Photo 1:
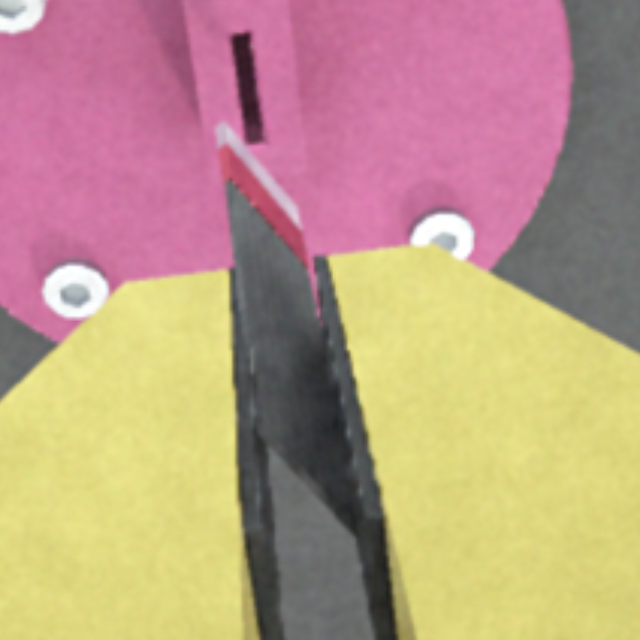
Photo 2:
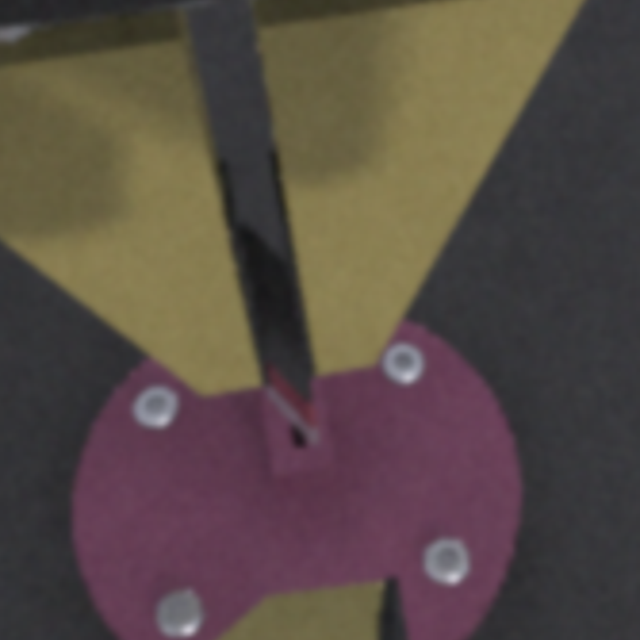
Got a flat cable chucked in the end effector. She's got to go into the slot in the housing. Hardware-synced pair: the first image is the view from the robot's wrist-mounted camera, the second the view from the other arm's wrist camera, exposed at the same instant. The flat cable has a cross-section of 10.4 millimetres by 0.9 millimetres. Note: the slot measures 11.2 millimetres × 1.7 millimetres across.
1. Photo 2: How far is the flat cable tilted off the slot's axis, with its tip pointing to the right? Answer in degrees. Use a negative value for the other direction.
-1
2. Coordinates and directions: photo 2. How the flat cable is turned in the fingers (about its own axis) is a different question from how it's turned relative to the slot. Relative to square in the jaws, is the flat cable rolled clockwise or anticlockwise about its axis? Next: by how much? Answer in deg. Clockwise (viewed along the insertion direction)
anticlockwise, 29°
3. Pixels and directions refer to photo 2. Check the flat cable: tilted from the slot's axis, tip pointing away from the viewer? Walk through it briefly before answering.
If it were straight, the flat cable would be seen about 28° from end-on
It's seen about 32° from end-on
Its back end leans 32 - 28 = 4° away from the viewer, so its tip points toward the viewer
Final answer: no
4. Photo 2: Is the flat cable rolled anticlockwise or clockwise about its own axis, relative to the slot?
anticlockwise
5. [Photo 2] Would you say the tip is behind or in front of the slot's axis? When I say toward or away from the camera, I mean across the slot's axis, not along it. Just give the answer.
in front
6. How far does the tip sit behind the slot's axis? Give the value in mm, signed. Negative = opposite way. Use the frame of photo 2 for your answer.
-4.0
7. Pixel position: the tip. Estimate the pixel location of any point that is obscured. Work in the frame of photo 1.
(256, 167)
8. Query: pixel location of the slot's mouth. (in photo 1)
(248, 91)
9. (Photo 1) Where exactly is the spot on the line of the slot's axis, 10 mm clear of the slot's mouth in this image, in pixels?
(256, 149)
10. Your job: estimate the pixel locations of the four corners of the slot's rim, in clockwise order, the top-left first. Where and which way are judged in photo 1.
(230, 36), (249, 33), (264, 144), (246, 147)
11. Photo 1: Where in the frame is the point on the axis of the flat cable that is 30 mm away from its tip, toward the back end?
(295, 390)
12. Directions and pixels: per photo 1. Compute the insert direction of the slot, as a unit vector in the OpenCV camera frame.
[-0.05, -0.44, 0.90]
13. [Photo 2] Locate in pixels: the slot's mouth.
(294, 413)
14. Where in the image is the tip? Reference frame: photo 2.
(293, 418)
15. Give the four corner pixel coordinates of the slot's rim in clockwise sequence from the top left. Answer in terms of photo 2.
(283, 380), (294, 378), (306, 446), (294, 448)
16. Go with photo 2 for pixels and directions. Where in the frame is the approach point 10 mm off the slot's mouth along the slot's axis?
(288, 379)
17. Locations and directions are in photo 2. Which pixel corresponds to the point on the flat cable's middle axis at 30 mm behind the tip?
(273, 288)
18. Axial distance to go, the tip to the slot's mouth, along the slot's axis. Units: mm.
6.1 mm
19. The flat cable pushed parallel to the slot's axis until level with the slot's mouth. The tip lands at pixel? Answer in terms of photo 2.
(297, 438)
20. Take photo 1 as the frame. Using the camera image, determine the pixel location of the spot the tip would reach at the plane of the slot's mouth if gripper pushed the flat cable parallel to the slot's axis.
(251, 131)
